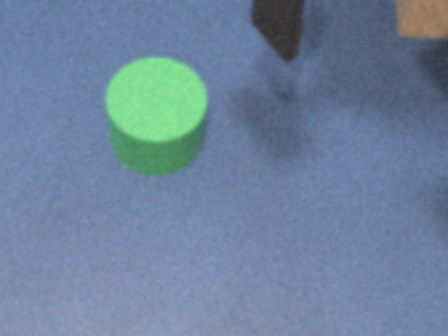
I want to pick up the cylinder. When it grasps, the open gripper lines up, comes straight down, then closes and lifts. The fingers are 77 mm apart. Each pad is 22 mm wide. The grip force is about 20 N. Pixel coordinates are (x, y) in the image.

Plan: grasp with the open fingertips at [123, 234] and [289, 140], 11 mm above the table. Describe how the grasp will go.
The fingers miss it, and close on air.
